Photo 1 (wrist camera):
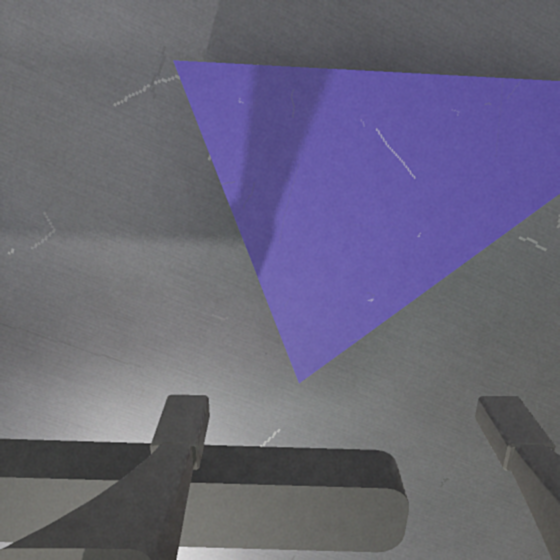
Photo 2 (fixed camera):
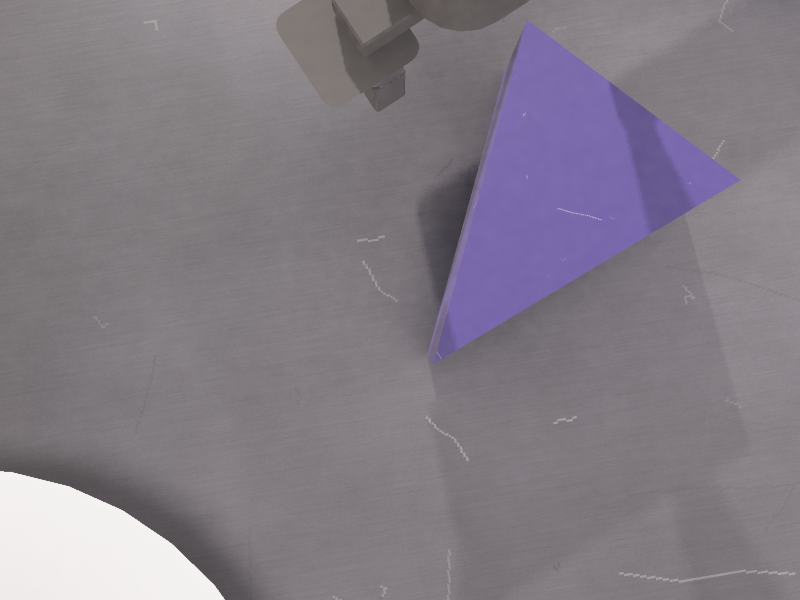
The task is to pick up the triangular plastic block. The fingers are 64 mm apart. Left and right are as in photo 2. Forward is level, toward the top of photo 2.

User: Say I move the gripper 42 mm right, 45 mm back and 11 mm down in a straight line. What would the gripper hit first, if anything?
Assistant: The triangular plastic block
